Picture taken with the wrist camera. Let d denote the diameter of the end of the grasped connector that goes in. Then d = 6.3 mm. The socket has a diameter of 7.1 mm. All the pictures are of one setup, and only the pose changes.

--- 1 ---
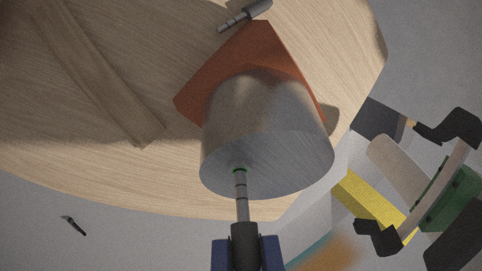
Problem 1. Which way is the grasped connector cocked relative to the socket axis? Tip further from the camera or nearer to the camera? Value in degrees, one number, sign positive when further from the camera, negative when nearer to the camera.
0
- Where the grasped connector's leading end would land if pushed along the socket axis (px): (239, 171)
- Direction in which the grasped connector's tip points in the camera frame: [-0.08, -0.78, 0.63]

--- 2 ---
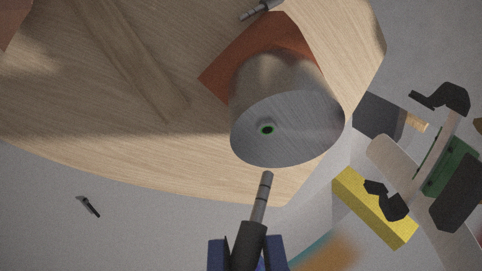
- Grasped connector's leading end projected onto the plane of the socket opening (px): (261, 130)
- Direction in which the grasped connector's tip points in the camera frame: [0.28, -0.76, 0.58]

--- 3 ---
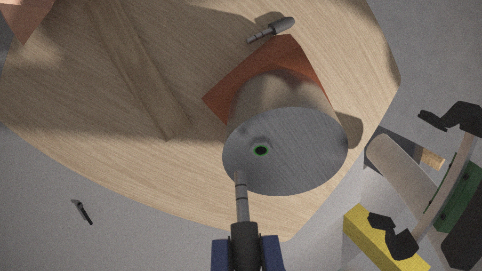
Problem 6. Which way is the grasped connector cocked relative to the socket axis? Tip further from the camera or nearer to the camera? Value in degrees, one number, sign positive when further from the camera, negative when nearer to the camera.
-10
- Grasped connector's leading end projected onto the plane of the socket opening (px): (240, 152)
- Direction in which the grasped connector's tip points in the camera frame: [-0.08, -0.78, 0.63]

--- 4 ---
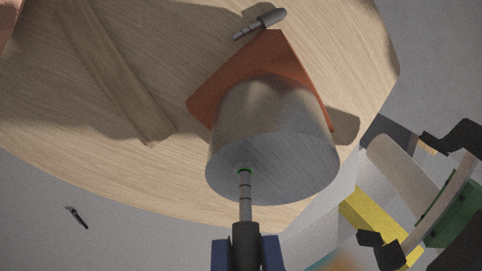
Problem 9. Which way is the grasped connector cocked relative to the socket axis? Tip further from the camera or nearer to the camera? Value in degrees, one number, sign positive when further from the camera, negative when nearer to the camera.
-2
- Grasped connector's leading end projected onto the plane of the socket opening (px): (244, 172)
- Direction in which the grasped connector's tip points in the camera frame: [-0.01, -0.76, 0.65]
